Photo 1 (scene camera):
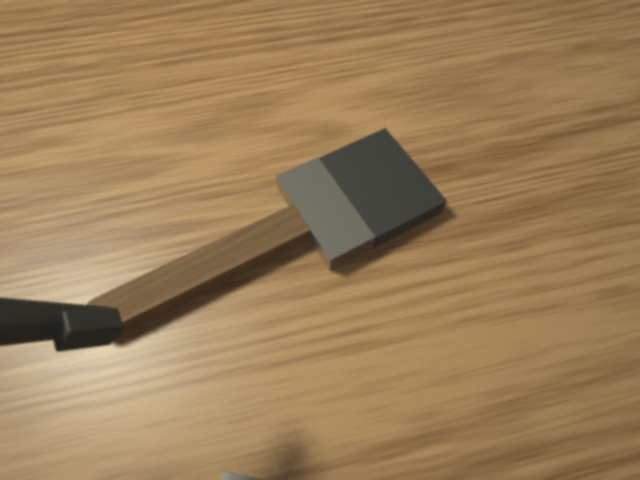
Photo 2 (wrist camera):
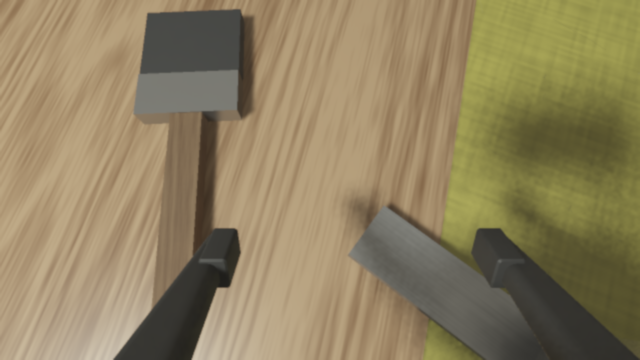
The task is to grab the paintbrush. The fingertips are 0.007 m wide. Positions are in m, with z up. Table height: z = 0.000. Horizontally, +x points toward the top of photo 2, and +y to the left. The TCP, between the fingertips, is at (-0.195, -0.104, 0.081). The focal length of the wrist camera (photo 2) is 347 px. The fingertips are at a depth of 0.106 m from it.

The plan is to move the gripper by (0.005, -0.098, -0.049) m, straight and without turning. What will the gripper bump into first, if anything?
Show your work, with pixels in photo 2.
Path of the gripper's tip: (356, 240) to (567, 242)
Height above the table: 0.081 m to 0.031 m
Nothing is in the way.
Answer: Nothing
